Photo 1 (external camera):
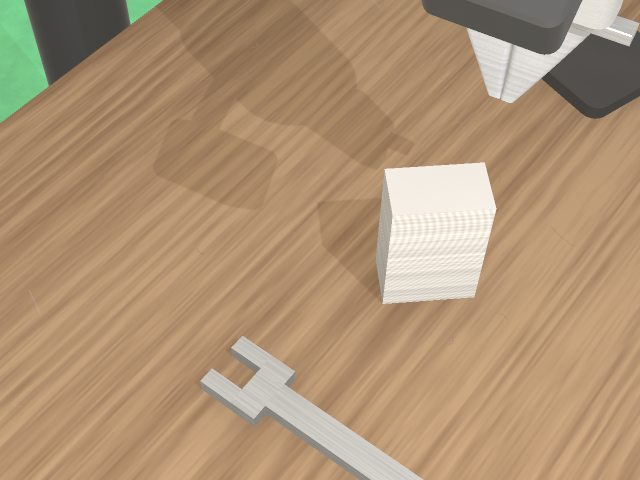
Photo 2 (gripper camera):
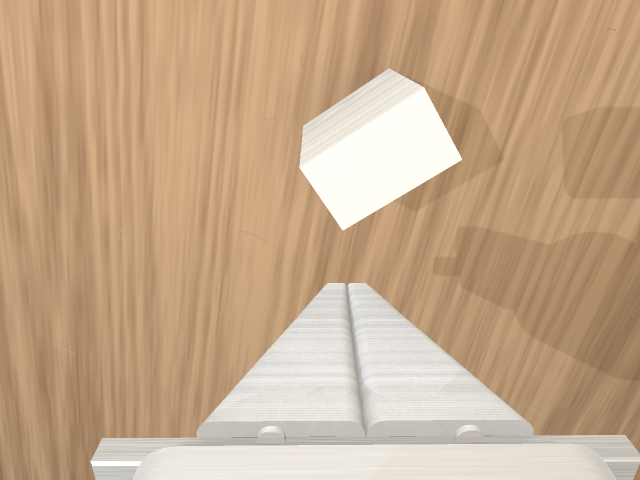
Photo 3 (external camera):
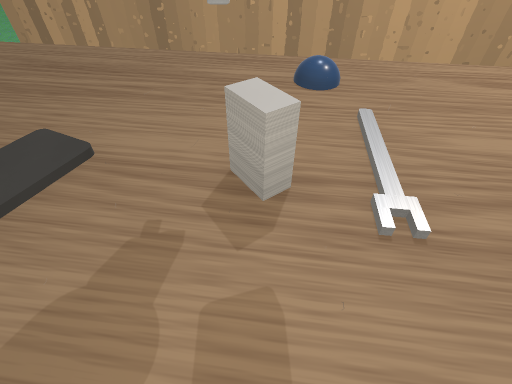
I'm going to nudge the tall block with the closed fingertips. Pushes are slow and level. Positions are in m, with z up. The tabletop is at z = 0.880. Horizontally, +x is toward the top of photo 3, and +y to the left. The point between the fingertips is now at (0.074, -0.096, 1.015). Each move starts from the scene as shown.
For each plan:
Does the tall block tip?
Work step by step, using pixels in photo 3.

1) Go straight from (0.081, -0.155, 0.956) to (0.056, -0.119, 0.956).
Center of mass: (260, 140)
Path: (299, 88) to (255, 102)
The push is 0.076 m up, and the edge of the base is 0.016 m past the center of mass.
Tipping takes table friction over about 0.2, and most tables have more.
Answer: Yes.

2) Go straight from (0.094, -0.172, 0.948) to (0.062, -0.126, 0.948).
Center of mass: (260, 140)
Path: (316, 91) to (264, 108)
The push is 0.068 m up, and the edge of the base is 0.015 m past the center of mass.
Tipping takes table friction over about 0.2, and most tables have more.
Answer: Yes.
